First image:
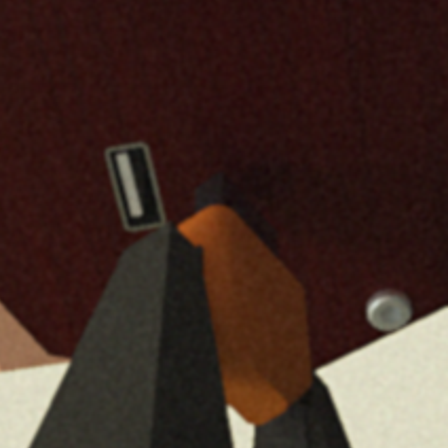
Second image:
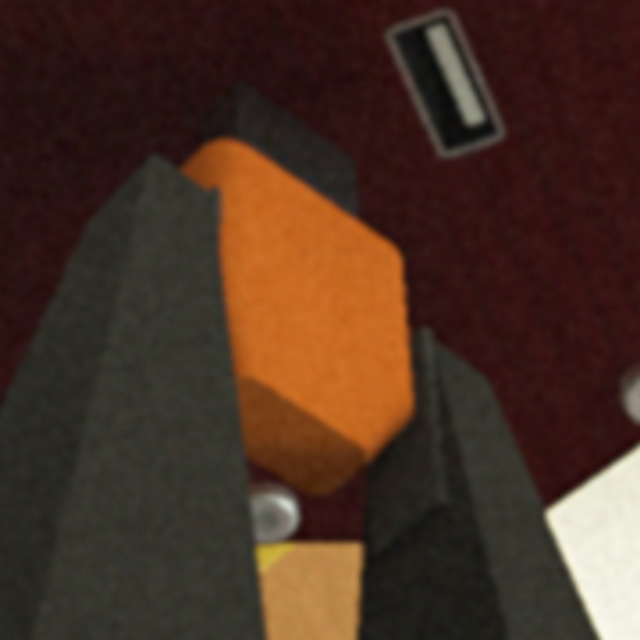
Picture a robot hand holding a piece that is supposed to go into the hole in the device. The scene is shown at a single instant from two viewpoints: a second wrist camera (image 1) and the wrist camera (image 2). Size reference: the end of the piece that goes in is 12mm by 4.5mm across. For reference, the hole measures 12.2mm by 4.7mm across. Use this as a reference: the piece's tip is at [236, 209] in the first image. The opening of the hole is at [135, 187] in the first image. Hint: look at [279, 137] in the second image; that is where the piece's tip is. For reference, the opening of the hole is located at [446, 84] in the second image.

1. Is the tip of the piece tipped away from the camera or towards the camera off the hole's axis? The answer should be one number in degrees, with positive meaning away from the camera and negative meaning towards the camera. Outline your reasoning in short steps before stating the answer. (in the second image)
If it were straight, the piece would be seen about 34° from end-on
It's seen about 34° from end-on
Its rear end leans 34 - 34 = 0°
Answer: 0
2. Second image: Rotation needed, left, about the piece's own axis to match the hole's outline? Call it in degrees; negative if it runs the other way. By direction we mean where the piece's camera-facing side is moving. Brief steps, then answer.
Across its tip, its midline runs from [219, 96] to [338, 178]
Matched to the hole, that would run from [249, 77] to [308, 195]
So it's rolled about 27° left
Answer: -27
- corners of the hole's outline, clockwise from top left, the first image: [107, 151], [143, 145], [162, 223], [128, 228]
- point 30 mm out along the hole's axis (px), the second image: [474, 324]
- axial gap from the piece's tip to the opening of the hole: 4.2 mm
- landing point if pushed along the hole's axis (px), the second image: [279, 107]
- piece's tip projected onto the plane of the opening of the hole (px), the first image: [236, 192]
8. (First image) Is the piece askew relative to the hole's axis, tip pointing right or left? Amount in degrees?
0°
